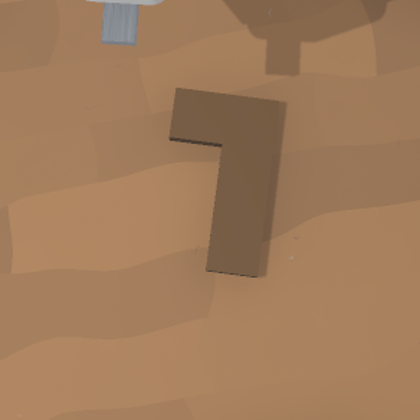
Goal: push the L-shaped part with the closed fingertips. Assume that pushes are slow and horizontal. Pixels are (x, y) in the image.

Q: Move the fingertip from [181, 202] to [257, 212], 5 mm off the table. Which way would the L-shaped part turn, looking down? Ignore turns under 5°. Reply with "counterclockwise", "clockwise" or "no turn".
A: counterclockwise
